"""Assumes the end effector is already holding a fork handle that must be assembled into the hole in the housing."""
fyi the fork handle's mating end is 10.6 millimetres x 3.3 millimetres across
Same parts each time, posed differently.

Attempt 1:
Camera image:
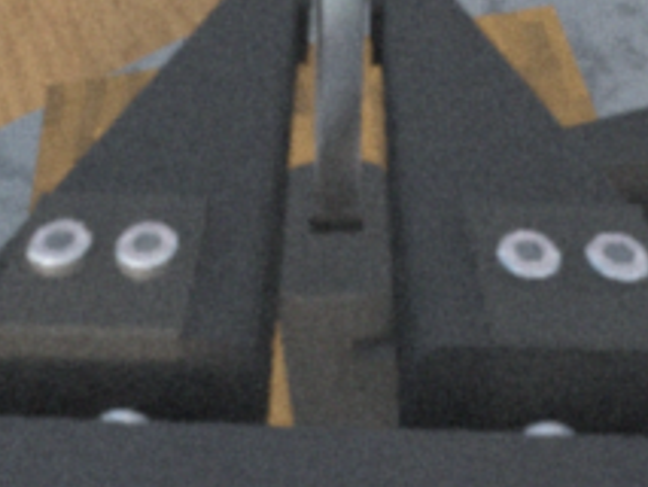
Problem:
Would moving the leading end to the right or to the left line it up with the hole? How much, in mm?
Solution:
left, 1 mm

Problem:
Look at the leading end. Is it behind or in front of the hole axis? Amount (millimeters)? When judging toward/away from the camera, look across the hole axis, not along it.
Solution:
behind, 5 mm

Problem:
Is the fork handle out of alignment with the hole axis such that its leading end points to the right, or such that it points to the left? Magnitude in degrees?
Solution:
left, 5 deg
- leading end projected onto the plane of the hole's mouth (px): [337, 208]
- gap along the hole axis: 0 mm

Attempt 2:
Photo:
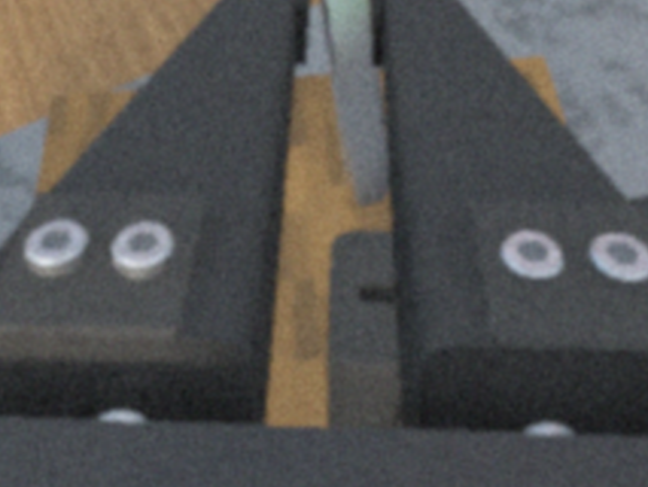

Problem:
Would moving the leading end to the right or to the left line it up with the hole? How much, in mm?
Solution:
right, 4 mm

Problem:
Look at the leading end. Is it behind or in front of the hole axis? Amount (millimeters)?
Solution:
in front, 3 mm

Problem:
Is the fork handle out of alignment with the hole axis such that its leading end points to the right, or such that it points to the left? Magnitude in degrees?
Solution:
right, 7 deg
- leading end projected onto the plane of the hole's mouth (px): [367, 301]
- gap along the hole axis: 31 mm

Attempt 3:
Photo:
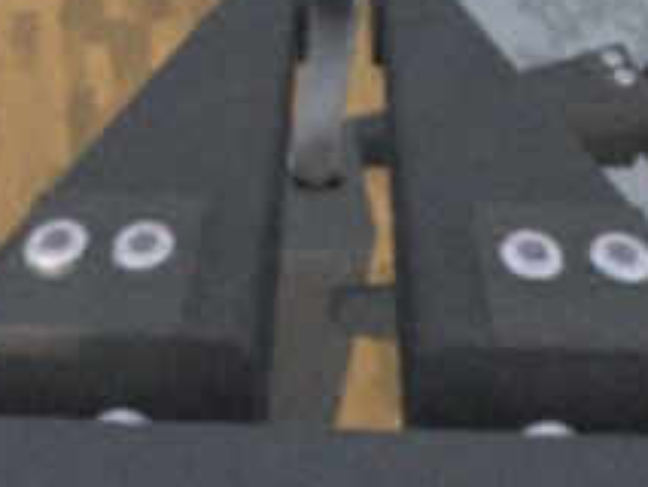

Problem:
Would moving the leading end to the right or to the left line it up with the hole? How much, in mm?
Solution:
right, 2 mm

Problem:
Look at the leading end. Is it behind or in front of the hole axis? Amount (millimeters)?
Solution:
in front, 2 mm

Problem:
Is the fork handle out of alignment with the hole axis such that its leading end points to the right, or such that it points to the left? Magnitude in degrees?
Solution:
0 deg
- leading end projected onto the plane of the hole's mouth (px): [309, 186]
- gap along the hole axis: 2 mm
